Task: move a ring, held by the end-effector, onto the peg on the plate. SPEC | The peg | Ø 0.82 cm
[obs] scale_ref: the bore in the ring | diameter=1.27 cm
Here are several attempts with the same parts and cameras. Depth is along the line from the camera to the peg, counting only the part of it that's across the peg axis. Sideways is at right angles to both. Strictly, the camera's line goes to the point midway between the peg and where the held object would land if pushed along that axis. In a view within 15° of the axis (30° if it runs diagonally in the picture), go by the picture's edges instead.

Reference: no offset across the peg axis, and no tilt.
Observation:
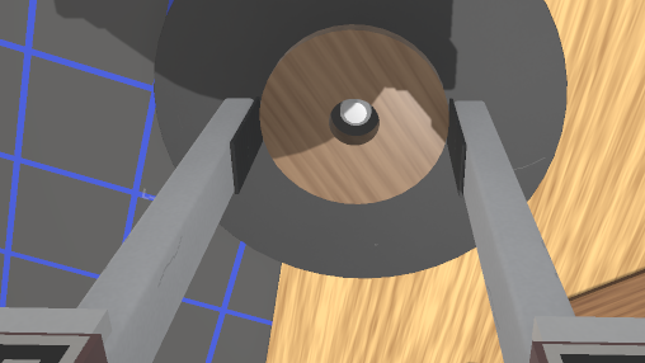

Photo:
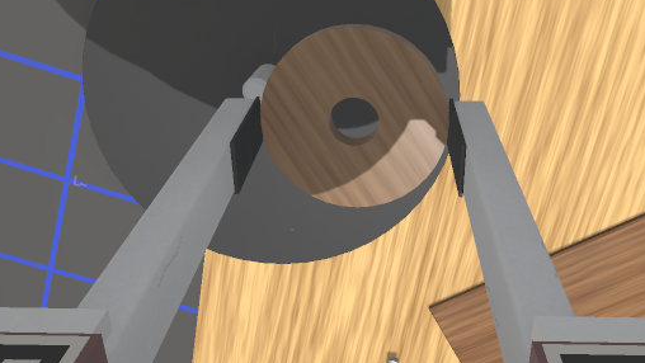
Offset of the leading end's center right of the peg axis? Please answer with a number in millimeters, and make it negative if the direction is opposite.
27.1

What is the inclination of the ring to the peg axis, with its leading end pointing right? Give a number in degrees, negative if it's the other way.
2

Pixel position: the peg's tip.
[255, 92]

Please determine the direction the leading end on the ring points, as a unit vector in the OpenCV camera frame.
[0.06, -0.31, 0.95]

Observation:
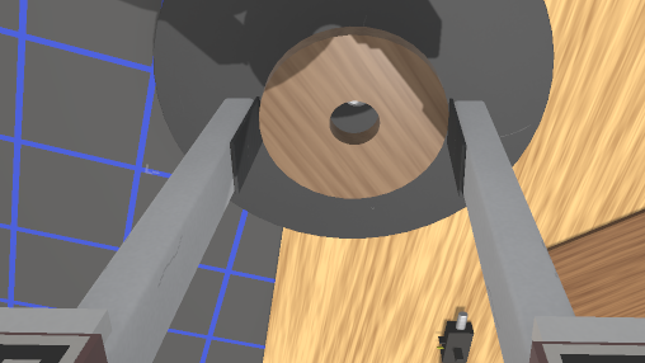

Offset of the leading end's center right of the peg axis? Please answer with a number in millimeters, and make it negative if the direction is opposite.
-0.9

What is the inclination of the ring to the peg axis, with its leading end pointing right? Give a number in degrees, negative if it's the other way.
0

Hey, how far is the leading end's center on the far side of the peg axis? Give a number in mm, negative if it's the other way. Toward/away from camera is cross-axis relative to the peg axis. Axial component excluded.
0.4

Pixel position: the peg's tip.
[357, 94]

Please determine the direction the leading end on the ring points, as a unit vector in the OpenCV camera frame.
[-0.05, -0.50, 0.87]

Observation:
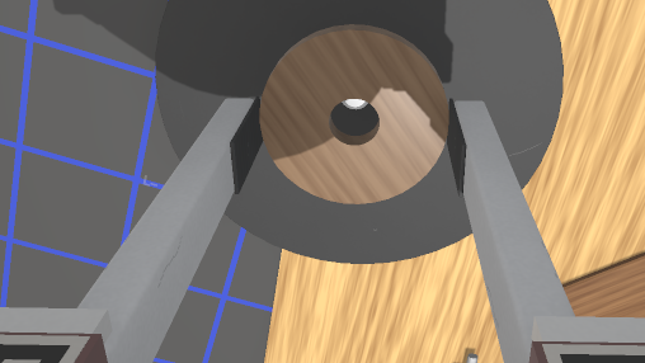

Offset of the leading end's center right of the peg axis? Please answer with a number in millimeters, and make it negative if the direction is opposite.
0.6

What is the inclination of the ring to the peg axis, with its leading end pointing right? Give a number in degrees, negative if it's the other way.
0

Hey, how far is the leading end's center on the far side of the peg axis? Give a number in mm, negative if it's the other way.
3.1

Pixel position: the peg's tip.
[355, 96]

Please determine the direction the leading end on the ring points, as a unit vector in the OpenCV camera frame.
[0.01, -0.39, 0.92]

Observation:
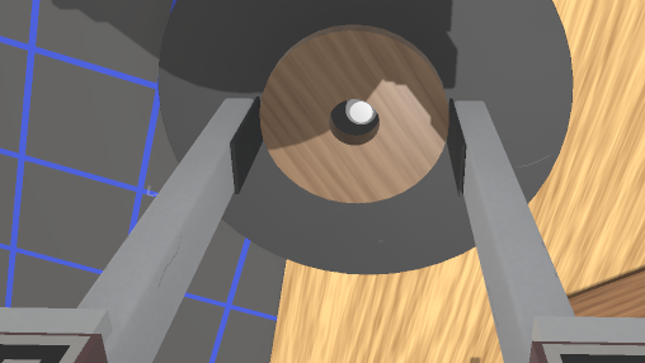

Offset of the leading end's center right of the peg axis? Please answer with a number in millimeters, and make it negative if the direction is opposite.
-1.5

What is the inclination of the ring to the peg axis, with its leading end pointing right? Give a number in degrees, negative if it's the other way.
0

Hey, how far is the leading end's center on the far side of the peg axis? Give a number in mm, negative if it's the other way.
0.5

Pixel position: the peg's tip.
[361, 112]

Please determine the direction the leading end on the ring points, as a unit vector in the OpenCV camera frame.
[0.02, -0.40, 0.91]

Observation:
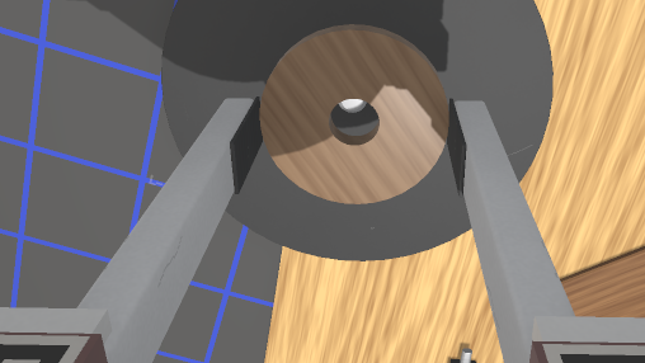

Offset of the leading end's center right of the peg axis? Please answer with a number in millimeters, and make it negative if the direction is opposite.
1.3

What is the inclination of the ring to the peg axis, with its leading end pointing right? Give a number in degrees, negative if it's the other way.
0

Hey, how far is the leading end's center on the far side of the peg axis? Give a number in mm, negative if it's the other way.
-0.6

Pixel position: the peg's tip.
[352, 100]

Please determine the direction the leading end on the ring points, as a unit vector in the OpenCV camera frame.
[0.02, -0.39, 0.92]
